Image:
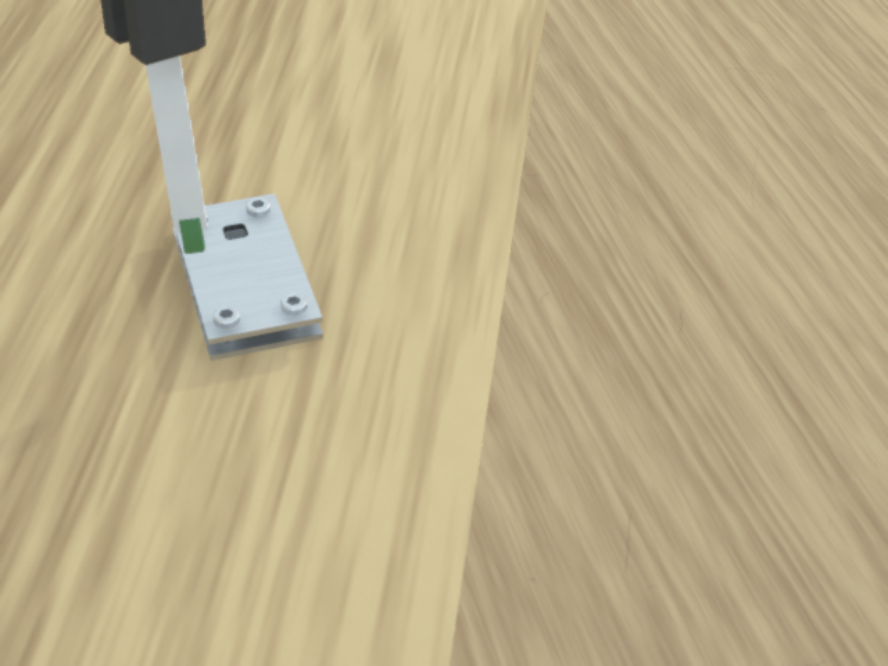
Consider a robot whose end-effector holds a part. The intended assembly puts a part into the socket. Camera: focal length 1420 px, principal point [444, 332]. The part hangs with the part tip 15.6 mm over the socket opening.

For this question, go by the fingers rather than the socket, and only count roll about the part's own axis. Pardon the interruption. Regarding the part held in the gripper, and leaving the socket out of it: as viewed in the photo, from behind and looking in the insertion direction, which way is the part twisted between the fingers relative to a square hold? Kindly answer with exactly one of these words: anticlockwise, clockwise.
clockwise

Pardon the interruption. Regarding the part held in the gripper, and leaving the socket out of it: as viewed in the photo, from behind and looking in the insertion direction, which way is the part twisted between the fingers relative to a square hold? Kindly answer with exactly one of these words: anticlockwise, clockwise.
clockwise

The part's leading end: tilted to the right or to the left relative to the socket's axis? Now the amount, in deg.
right, 2 deg

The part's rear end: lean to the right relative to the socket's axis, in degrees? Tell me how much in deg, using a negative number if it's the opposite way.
-2

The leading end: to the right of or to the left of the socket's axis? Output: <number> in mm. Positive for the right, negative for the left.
-10.1

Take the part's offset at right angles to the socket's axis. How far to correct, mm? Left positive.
-10.1 mm

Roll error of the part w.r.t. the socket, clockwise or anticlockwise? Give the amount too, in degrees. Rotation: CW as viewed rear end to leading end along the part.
Can't tell exactly from this view: somewhere between 32 deg clockwise and 4 deg clockwise. I'd look again from closer, or from another side.

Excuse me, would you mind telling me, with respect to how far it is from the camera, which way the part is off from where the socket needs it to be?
Too near the camera

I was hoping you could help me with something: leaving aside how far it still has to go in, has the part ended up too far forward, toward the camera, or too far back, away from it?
forward

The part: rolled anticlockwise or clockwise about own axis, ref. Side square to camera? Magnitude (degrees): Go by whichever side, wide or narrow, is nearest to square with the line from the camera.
Unclear from this view: somewhere between 14 deg clockwise and 13 deg anticlockwise. I'd look again from closer, or from another side.

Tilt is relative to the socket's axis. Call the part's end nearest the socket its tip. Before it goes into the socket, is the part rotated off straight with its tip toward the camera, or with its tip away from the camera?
It's rotated with its tip toward the camera.

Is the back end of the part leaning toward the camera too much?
No

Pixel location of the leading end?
[194, 249]

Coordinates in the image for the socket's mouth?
[235, 231]

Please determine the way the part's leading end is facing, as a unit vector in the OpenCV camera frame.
[0.07, 0.88, 0.47]

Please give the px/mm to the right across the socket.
4.0

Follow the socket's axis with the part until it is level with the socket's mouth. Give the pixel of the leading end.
[201, 299]

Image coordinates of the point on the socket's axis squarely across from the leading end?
[230, 181]
